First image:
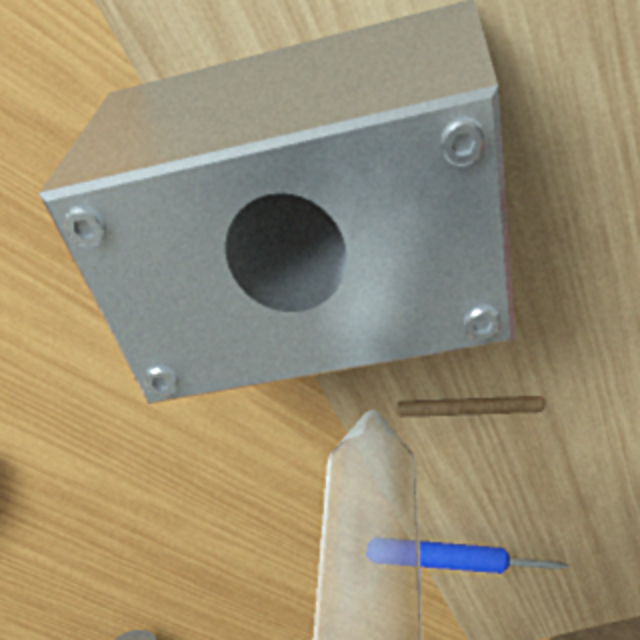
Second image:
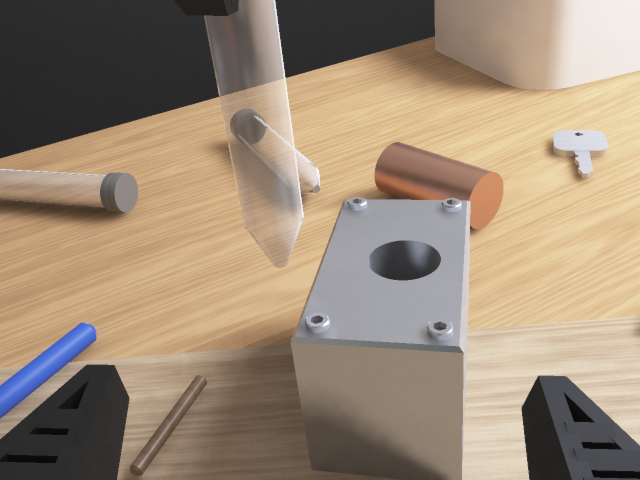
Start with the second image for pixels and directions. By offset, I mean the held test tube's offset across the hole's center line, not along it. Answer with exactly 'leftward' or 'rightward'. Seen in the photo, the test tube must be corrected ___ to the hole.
rightward
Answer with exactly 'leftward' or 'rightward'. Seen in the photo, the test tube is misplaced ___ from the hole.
leftward
